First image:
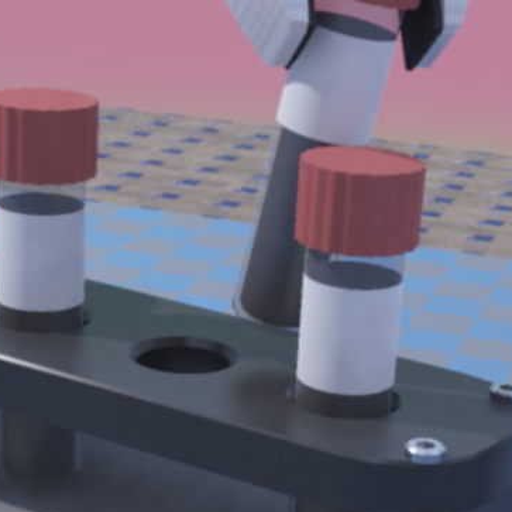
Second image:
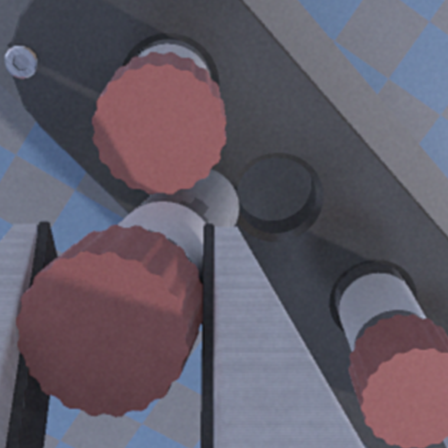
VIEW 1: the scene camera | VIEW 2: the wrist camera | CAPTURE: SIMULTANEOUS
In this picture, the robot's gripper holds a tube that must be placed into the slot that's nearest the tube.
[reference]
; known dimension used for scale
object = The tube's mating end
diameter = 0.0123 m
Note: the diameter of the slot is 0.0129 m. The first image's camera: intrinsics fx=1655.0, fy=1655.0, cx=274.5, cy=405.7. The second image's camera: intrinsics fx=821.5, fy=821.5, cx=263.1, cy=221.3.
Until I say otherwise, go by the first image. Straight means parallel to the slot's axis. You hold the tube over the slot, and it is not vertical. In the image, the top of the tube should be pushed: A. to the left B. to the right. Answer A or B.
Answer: A

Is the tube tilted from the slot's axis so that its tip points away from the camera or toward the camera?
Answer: Away

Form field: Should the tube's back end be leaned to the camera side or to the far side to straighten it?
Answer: The back end should be leaned 4° to the far side.

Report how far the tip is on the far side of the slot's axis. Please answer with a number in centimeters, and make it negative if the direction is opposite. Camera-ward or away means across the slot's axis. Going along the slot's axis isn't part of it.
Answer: 0.3

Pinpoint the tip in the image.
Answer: (274, 318)

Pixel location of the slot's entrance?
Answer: (183, 354)

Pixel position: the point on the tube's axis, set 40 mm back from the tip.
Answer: (348, 32)

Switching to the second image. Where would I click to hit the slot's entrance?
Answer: (277, 198)

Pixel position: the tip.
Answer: (199, 205)

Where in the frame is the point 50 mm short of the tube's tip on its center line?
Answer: (117, 315)

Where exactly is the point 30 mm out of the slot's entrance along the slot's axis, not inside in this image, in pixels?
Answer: (297, 271)

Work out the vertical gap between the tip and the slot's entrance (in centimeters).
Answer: 0.5 cm

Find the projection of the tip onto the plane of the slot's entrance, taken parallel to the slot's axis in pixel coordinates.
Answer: (199, 196)

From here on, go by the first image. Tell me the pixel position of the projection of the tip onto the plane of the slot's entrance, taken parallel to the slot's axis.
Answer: (272, 352)

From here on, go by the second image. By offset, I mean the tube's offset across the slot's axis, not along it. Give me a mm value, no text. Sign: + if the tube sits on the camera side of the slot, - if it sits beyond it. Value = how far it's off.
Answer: 2

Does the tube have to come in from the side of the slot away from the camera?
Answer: No

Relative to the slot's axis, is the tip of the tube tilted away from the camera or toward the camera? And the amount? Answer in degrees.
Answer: Away, 8 degrees

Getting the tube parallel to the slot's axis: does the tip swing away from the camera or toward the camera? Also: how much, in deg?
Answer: Toward, 8 degrees
